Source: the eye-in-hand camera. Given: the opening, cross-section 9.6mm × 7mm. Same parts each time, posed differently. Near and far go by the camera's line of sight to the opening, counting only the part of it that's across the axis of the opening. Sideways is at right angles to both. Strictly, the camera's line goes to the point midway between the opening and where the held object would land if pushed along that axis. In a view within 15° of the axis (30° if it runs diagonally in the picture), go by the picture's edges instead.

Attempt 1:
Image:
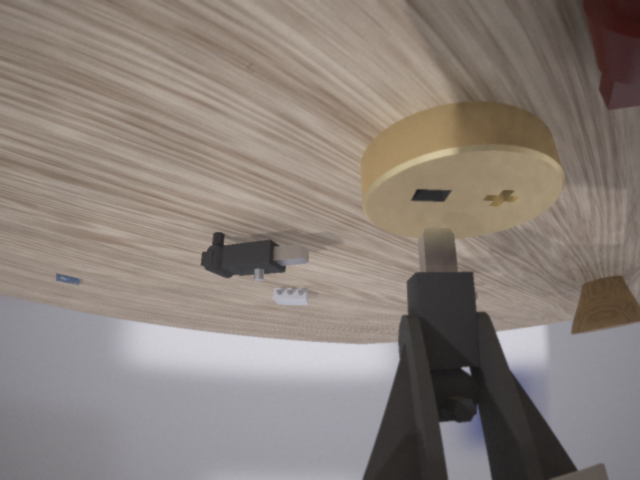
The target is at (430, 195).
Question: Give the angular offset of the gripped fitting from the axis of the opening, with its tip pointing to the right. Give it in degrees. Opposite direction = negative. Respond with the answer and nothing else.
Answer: 0

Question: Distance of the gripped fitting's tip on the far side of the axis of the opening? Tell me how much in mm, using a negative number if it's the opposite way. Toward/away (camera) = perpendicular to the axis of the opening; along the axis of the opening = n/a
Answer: 0

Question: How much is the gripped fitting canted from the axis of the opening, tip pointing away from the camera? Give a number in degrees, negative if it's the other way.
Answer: 0

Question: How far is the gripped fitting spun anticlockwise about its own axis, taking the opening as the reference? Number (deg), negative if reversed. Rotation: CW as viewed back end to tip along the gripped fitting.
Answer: 0

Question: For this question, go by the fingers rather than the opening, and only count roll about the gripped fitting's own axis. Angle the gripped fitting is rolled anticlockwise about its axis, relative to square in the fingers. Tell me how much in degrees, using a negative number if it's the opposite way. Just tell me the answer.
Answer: 0

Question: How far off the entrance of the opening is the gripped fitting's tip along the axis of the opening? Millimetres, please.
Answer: 10 mm

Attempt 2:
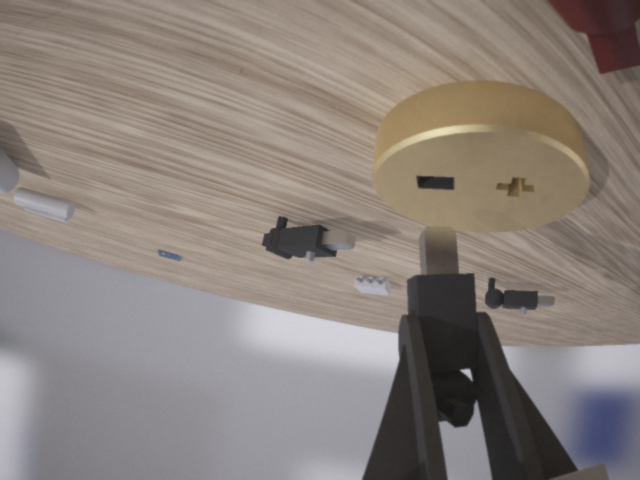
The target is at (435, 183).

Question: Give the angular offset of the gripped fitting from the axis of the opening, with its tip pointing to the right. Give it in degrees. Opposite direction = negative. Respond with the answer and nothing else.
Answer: -9

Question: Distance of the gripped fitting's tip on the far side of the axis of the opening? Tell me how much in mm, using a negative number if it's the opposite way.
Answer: +2

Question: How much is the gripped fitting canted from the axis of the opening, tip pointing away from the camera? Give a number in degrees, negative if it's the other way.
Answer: -6

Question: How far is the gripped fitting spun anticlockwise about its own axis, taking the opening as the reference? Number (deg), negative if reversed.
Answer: -18

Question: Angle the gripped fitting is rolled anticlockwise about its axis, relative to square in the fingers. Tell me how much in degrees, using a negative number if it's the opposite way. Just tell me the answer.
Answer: 0

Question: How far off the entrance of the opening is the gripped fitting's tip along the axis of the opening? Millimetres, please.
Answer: 12 mm

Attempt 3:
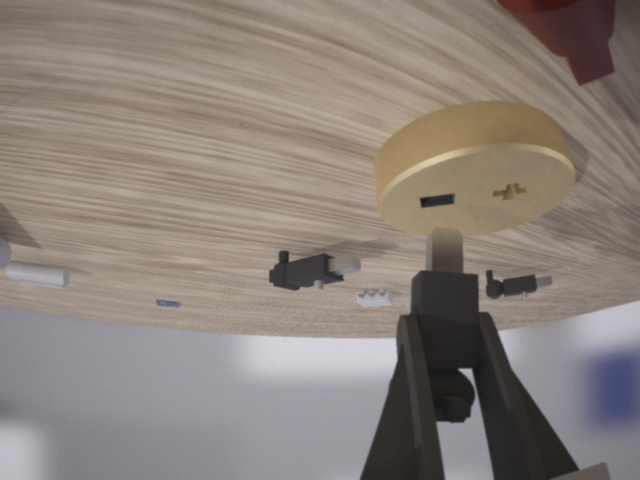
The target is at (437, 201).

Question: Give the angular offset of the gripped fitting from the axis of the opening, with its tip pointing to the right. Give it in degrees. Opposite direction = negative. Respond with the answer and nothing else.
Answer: +6

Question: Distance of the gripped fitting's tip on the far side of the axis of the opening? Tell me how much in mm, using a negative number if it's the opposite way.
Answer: -4

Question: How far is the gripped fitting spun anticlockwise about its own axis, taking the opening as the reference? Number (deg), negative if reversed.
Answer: -18

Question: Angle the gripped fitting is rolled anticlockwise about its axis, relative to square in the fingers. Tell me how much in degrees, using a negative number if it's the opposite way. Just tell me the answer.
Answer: 0

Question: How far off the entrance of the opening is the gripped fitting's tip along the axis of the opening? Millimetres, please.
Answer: 11 mm

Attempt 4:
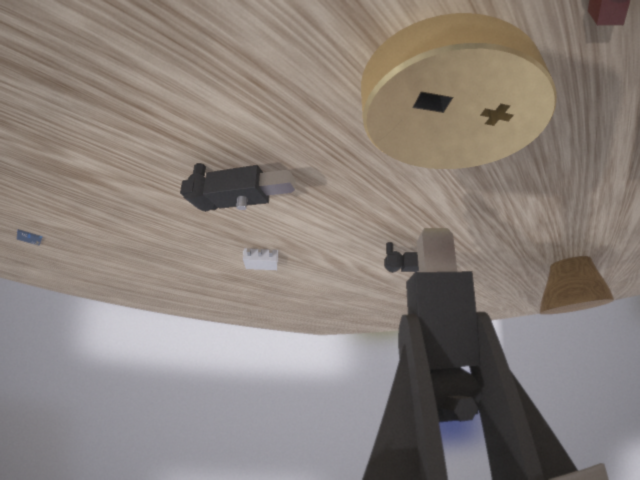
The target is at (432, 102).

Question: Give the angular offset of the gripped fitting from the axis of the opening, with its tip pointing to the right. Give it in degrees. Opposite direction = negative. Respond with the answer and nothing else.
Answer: -1

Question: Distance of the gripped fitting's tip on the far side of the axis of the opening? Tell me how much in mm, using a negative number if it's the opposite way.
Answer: +9

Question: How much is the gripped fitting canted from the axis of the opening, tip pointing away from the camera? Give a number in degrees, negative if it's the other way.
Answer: +1

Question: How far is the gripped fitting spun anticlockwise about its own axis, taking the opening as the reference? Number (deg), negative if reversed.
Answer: +7

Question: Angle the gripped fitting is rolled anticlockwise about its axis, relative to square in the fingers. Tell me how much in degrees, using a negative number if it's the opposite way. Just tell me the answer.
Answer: 0

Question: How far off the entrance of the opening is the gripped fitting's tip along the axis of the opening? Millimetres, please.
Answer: 35 mm

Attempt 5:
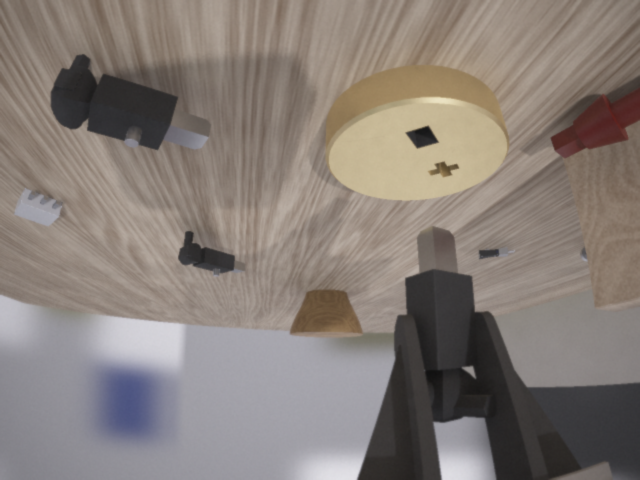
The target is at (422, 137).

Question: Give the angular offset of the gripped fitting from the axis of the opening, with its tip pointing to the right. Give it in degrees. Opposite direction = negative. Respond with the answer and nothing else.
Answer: 0

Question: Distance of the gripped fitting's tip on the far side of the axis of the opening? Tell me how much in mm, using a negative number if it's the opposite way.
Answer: 0

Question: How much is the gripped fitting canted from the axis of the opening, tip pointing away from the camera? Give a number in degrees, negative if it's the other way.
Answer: 0

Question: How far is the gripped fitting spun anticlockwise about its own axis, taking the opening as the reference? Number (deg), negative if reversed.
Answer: +27

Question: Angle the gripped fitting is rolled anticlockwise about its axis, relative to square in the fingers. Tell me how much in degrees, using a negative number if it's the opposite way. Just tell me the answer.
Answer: -30

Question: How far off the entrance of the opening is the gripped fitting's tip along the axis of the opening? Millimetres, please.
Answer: 30 mm

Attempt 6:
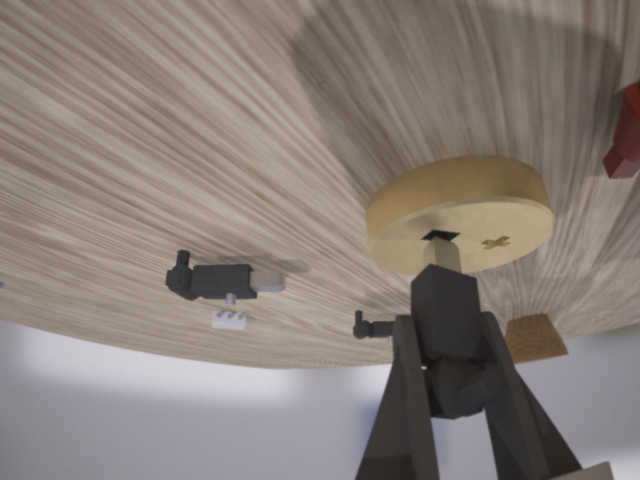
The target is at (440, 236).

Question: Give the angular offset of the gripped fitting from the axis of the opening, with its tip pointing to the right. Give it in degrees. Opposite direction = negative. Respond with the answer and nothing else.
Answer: +2

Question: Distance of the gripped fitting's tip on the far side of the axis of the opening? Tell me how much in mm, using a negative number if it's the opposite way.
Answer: -1

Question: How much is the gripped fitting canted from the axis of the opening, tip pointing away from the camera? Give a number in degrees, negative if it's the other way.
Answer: +18

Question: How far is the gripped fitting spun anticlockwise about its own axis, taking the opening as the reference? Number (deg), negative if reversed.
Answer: -2

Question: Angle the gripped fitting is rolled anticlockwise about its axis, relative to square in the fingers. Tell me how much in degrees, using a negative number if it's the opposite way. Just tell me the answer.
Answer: -18

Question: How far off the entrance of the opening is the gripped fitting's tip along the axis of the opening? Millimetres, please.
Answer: 3 mm
